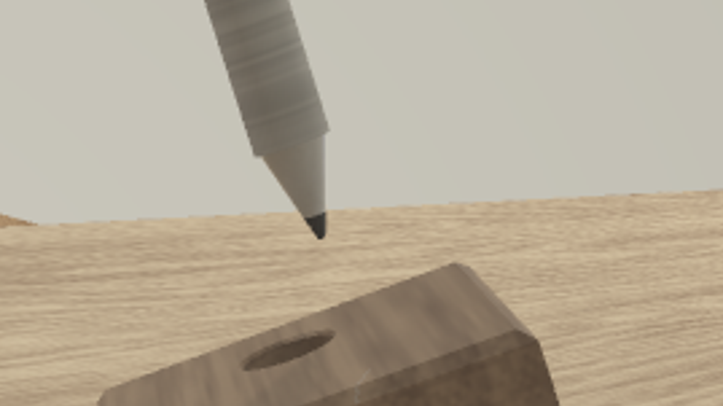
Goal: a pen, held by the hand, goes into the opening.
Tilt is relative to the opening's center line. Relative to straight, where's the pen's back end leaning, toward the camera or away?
It's leaning away from the camera.
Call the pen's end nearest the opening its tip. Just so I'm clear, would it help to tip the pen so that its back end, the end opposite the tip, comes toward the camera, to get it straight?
Yes
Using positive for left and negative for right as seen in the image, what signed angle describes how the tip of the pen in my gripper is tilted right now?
1.6°
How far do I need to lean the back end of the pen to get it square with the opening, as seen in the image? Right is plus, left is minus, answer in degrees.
-1.6°
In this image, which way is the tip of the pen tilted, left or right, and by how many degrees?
Left, 1.6 degrees
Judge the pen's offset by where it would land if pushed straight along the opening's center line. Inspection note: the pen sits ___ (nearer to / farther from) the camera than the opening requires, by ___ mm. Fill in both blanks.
Farther from, 7.9 mm
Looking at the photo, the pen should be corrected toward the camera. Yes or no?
Yes
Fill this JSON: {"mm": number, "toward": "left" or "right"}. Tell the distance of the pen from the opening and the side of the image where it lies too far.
{"mm": 6.9, "toward": "right"}
